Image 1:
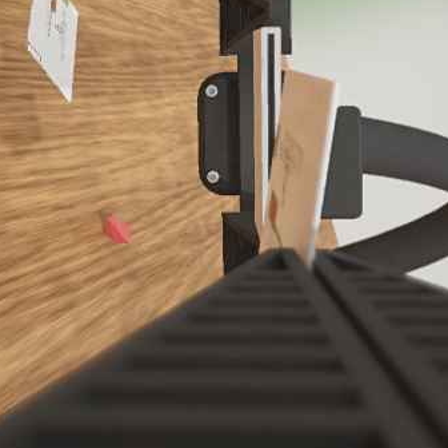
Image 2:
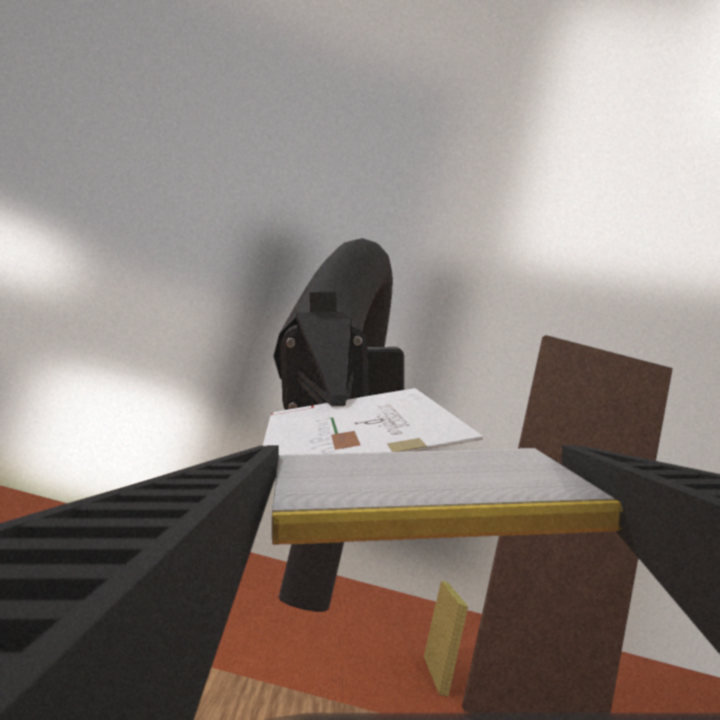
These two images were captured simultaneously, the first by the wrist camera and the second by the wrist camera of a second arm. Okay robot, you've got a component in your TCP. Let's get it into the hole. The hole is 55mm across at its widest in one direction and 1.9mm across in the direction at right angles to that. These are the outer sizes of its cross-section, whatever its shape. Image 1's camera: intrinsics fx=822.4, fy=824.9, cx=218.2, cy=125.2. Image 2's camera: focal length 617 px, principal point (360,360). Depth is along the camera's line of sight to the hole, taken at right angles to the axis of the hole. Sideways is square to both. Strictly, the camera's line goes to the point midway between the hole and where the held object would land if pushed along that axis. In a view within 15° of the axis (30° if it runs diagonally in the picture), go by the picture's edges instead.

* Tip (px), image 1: (271,176)
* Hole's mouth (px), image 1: (271,141)
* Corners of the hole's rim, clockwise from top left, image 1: (267,35), (274,35), (276,245), (268,245)
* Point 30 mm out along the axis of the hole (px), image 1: (282,157)
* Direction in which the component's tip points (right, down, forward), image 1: [0.00, -0.09, 1.00]
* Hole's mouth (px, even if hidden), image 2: (409,462)
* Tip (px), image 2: (371,457)
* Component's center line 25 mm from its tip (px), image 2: (360,435)
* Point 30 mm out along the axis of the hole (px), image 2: (389,433)
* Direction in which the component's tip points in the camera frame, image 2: [0.10, 0.09, -0.99]
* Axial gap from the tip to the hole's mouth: 6.7 mm
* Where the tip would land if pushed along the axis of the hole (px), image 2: (374,465)
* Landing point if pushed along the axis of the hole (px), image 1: (269,172)
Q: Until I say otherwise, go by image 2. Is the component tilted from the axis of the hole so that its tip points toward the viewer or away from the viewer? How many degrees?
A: 1° toward
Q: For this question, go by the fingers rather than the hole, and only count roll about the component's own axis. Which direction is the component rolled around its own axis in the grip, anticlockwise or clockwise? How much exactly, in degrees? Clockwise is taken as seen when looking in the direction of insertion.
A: 7° clockwise
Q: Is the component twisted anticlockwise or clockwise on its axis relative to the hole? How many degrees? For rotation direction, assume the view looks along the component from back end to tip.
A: 9° clockwise
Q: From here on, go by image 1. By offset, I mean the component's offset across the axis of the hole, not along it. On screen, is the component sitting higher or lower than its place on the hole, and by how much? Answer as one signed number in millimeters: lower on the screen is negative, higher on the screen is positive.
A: -7.9 mm
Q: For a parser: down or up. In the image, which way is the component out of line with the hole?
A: down
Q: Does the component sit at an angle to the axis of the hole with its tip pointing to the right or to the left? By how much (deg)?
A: 1° right
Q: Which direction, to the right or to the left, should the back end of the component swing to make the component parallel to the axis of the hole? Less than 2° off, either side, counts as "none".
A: none
